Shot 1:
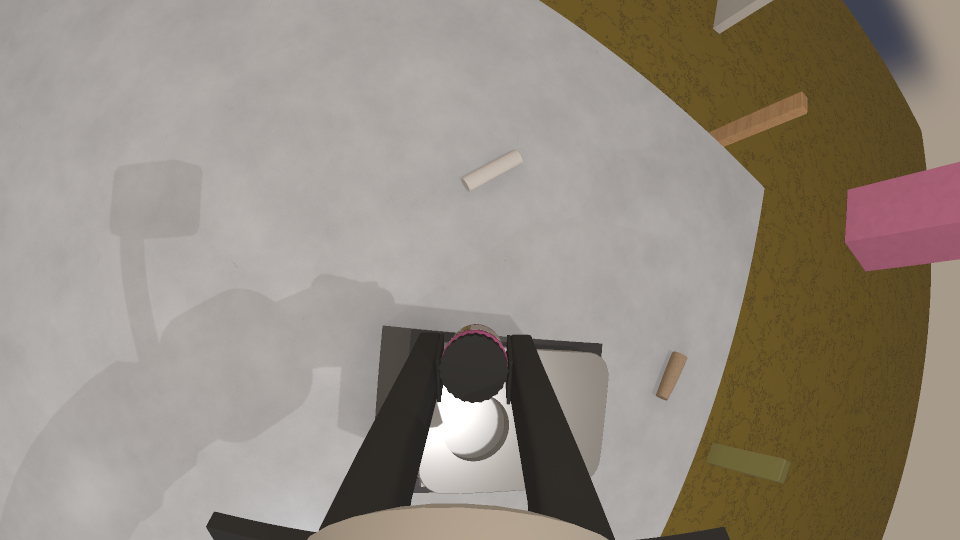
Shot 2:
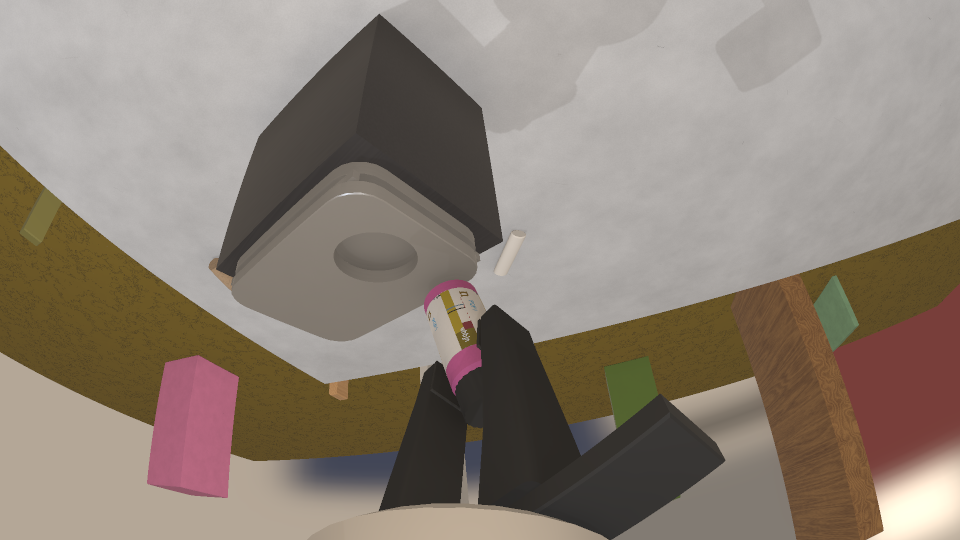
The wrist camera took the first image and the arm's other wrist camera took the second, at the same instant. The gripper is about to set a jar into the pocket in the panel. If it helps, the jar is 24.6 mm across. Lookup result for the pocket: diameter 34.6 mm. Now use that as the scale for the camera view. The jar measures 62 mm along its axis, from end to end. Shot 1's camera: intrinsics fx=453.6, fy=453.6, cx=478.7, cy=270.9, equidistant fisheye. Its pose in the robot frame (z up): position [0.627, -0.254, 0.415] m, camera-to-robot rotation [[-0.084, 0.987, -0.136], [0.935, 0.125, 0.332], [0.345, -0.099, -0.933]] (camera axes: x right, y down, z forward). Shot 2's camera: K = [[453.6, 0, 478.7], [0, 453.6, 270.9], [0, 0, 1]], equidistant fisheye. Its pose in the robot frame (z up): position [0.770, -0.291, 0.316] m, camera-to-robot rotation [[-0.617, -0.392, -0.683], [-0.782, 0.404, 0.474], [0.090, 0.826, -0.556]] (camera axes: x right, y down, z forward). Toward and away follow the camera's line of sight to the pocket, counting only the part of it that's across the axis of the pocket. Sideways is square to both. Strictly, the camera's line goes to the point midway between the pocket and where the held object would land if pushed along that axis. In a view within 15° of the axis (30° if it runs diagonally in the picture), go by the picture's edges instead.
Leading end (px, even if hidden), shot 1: (476,349)
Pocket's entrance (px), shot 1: (476,428)
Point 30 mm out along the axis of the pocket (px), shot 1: (500,443)
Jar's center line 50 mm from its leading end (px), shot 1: (474,364)
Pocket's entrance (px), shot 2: (375,259)
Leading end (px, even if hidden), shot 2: (449,298)
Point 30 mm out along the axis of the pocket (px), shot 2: (373,325)
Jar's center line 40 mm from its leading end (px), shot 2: (477,365)
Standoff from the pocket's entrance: 4.8 mm
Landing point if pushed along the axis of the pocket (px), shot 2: (449,289)
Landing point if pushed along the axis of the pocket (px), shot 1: (472,349)

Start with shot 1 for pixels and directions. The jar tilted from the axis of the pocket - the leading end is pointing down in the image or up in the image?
Up

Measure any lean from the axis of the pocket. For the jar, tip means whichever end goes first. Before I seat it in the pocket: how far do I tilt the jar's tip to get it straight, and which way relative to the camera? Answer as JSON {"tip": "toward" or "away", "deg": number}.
{"tip": "toward", "deg": 18}

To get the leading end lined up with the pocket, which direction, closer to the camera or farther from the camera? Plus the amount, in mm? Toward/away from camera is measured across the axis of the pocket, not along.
Farther, 18.3 mm

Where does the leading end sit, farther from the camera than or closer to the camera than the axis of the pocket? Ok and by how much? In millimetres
Closer, 18.3 mm
